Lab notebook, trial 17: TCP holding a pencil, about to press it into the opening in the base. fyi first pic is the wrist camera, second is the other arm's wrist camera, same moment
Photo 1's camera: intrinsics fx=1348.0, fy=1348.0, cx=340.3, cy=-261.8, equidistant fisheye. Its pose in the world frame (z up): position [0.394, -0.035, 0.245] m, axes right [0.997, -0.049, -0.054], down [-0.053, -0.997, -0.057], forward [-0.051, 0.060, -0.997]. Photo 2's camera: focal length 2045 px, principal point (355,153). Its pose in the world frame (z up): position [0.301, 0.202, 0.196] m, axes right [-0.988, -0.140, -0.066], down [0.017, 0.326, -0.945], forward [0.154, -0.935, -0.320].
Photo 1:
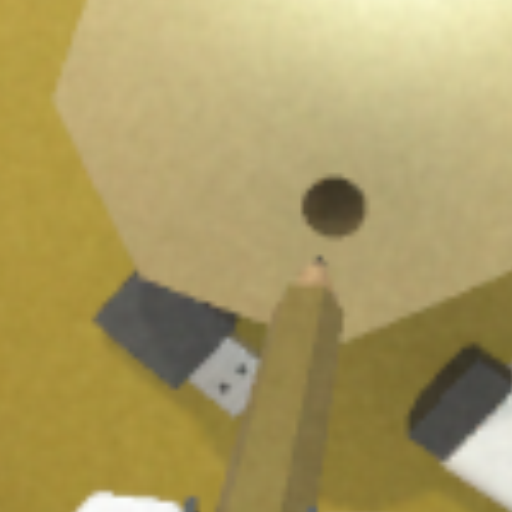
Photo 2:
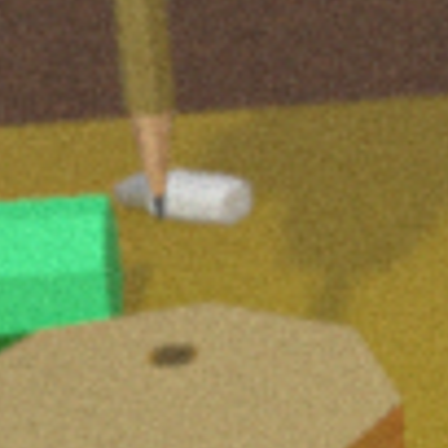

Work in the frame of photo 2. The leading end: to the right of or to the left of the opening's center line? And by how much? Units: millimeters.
0 mm
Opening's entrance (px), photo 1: (334,207)
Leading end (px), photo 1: (319,259)
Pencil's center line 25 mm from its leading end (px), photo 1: (303,336)
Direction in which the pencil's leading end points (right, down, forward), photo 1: [0.05, 0.05, 1.00]
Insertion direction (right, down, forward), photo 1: [0.05, 0.06, 1.00]
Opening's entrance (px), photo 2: (173,355)
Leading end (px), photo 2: (161,219)
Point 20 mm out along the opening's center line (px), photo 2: (160,238)
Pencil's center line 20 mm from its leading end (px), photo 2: (148,97)
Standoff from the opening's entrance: 23 mm
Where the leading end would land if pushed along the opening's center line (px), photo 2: (175,356)
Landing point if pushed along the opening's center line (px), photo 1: (331,206)
